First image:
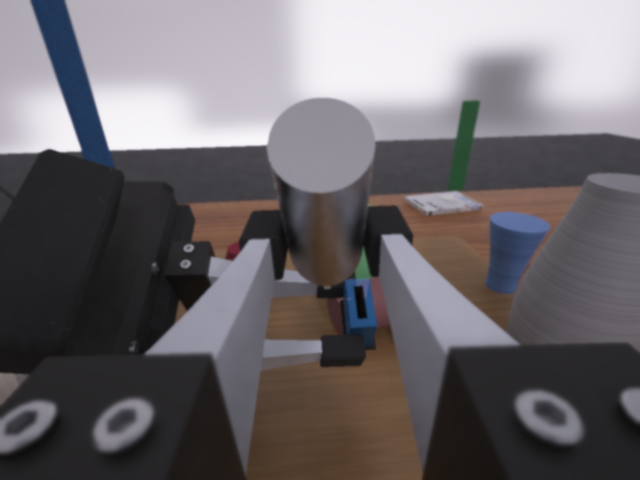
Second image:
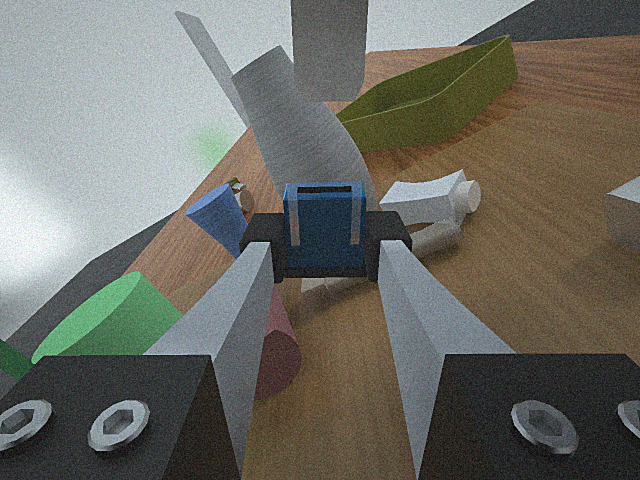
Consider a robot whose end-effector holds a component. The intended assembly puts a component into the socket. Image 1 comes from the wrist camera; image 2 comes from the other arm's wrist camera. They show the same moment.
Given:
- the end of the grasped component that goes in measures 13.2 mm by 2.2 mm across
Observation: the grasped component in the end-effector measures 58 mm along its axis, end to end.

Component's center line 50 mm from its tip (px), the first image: [322, 169]
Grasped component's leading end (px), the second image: [329, 100]
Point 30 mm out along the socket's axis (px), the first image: [365, 263]
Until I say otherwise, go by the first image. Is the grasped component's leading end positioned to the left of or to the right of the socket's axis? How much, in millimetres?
Left, 13.2 mm
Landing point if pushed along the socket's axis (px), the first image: [328, 306]
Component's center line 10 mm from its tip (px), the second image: [329, 41]
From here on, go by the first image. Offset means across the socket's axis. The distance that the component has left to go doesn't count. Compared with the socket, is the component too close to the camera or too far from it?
Too close
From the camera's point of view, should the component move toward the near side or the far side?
Toward the far side.
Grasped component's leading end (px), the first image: [327, 276]
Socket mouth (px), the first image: [360, 301]
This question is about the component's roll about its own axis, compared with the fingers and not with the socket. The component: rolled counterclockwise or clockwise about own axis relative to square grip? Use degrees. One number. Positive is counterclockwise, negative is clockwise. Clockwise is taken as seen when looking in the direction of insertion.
0.0
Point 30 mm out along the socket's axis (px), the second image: [322, 66]
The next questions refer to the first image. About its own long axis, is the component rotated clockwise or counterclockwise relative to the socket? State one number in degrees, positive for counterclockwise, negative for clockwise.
-2.1
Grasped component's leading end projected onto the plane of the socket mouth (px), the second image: [329, 212]
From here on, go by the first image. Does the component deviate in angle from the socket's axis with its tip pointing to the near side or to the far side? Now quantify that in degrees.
Far side, 0.5°
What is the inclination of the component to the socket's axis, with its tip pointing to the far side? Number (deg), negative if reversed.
0.5
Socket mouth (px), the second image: [324, 189]
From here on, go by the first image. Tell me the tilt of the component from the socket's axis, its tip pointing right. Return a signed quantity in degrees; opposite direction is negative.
0.2
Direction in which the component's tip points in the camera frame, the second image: [0.02, 0.82, 0.57]
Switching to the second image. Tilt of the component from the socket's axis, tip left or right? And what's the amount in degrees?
Left, 0.5°
